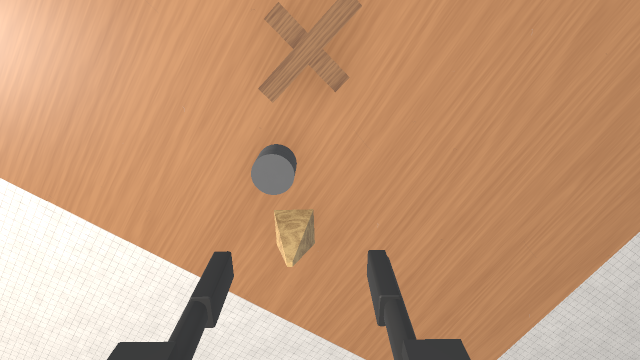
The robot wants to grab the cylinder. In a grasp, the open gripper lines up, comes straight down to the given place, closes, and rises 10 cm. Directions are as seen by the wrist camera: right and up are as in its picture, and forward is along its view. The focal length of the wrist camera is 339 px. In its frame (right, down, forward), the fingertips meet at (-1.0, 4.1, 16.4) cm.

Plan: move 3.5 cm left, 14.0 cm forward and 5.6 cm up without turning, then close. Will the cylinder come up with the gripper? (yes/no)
yes

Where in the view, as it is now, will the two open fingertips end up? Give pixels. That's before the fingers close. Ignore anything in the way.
(234, 163) and (306, 162)

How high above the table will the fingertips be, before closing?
1.7 cm

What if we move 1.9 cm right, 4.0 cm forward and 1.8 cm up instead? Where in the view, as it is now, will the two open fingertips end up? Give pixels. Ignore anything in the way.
(282, 217) and (390, 216)

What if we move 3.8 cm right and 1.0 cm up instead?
(311, 243) and (445, 242)

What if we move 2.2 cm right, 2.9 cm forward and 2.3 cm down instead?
(284, 291) and (398, 290)

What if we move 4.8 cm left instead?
(134, 264) and (268, 263)

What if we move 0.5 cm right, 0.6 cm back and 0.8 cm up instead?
(240, 250) and (379, 249)

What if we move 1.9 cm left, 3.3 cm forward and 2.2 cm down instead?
(214, 288) and (325, 287)

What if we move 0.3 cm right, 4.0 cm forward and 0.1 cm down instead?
(254, 249) and (362, 248)
